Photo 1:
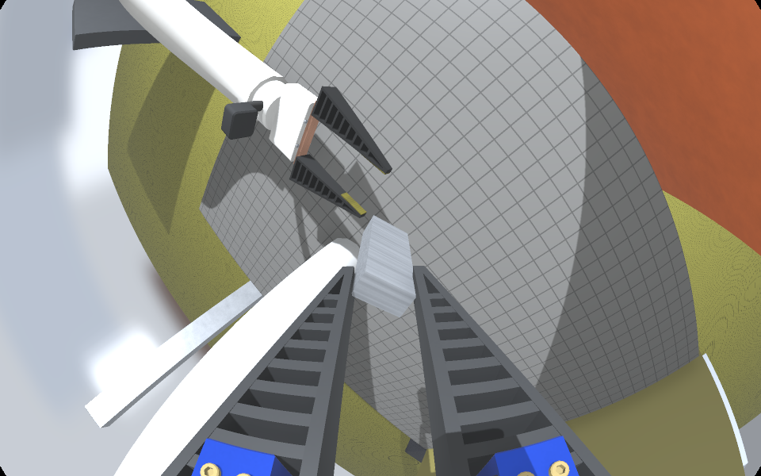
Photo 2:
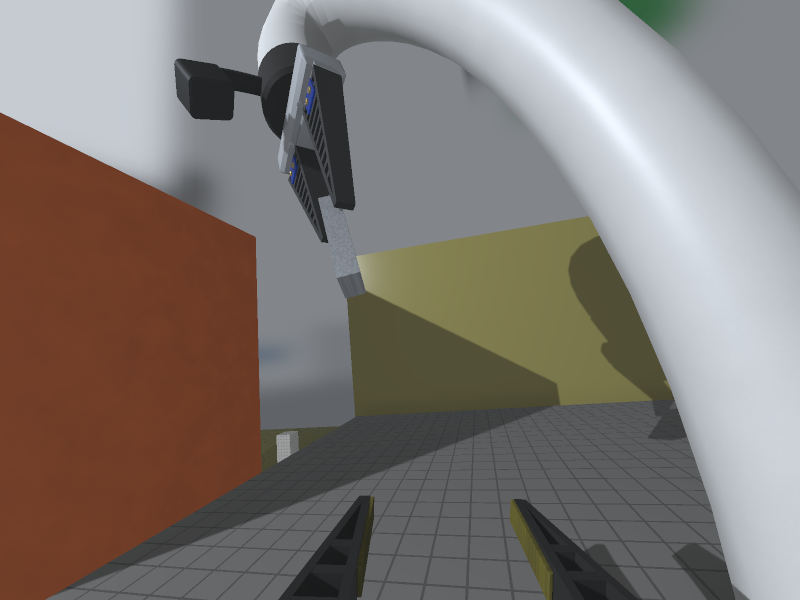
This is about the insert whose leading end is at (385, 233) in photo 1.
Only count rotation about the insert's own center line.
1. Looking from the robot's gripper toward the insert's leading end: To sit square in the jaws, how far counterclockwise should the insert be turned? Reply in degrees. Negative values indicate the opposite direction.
30
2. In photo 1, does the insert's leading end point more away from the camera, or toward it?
away
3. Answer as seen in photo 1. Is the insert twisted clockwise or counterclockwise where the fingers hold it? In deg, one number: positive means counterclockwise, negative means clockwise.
-30
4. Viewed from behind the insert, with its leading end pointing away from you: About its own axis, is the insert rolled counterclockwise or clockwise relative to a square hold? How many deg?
30° clockwise
